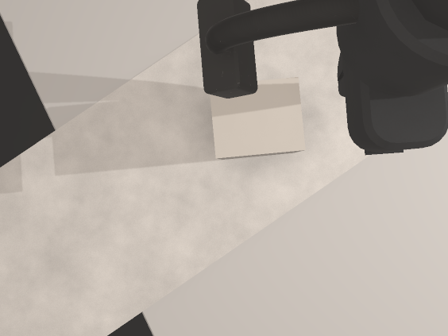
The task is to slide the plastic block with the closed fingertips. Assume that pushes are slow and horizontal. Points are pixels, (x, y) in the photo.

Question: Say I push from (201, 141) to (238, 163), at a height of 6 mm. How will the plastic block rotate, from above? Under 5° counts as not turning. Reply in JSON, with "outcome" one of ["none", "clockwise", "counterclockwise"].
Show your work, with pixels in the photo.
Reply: In the photo, it goes mostly right.
The center of mass is at (256, 122). Projected to the push's height, it's at (255, 126).
The push's line passes below the center of mass.
Pushing right, below the center of mass, turns it counterclockwise.
Answer: {"outcome": "counterclockwise"}
